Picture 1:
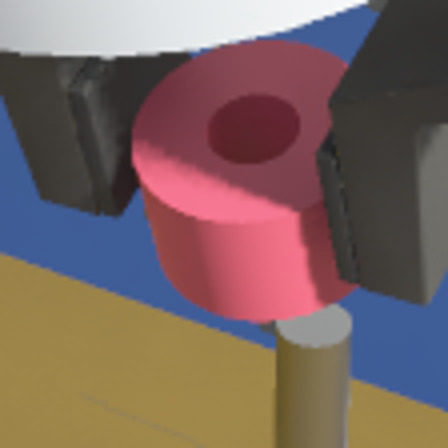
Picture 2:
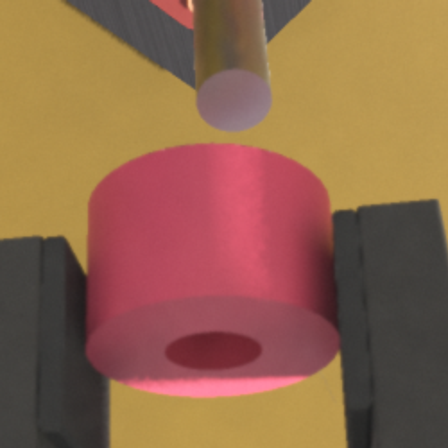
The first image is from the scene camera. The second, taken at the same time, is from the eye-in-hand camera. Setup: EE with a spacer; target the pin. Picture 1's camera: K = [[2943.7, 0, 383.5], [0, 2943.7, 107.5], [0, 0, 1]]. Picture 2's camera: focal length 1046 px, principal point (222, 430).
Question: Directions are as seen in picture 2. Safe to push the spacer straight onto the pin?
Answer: Not yet. Swing the spacer's back end 15° toward the camera, pivoting on its leading end. Move the spacer 3.3 mm right and 3.1 mm toward the camera. Then slide it straight on.
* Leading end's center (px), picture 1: (274, 230)
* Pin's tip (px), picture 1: (314, 323)
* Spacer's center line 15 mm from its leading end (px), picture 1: (253, 131)
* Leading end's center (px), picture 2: (209, 211)
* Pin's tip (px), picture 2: (234, 101)
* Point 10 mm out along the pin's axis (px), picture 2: (238, 166)
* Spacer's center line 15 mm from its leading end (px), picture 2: (213, 348)
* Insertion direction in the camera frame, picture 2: [-0.04, -0.82, 0.56]
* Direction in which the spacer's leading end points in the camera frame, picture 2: [-0.03, -0.95, 0.32]
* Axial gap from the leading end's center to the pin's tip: 12.8 mm
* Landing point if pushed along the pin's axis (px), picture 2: (205, 127)
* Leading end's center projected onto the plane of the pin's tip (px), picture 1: (272, 328)
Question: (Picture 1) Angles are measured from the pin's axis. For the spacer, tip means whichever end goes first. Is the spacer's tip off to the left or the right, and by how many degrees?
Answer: The right, 9°
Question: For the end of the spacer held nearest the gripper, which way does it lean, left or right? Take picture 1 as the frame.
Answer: left
